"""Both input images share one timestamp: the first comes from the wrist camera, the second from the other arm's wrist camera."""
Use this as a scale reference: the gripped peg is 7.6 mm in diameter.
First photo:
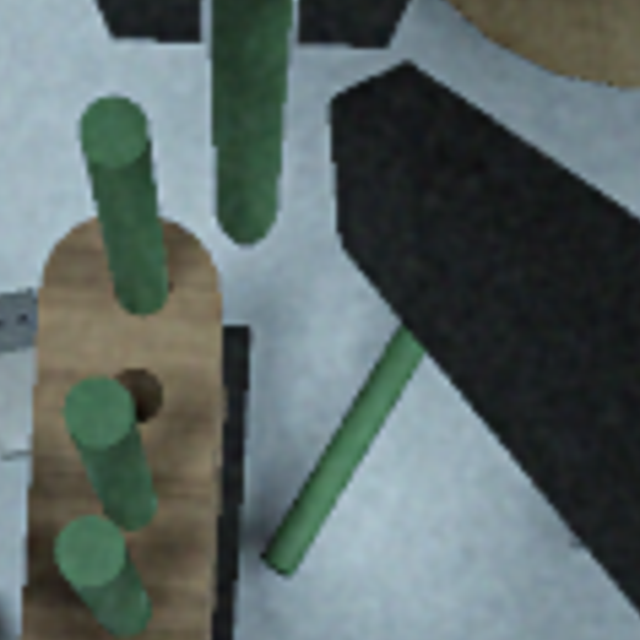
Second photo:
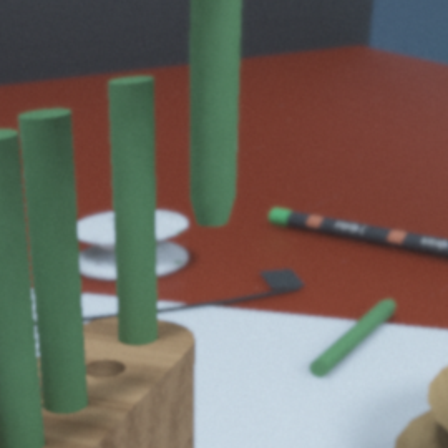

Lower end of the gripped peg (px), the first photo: [246, 225]
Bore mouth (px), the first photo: [135, 395]
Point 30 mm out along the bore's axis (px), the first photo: [118, 323]
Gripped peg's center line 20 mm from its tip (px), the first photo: [247, 151]
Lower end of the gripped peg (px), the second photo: [212, 222]
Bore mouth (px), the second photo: [104, 368]
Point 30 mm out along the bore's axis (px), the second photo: [96, 201]
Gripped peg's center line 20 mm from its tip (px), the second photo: [214, 99]
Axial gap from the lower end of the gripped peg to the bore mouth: 23 mm
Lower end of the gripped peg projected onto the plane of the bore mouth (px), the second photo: [210, 346]
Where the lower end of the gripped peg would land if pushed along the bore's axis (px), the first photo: [244, 292]
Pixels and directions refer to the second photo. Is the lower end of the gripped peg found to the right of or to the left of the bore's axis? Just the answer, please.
Right
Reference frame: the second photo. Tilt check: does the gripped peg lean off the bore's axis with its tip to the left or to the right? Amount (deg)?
0.0 degrees
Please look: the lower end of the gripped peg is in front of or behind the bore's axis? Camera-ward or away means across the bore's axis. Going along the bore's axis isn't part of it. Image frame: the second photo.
Behind
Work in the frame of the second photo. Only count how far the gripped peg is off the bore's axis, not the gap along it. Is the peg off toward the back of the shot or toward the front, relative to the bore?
Toward the back
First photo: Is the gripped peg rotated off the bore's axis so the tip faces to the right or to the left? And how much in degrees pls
0.0 degrees
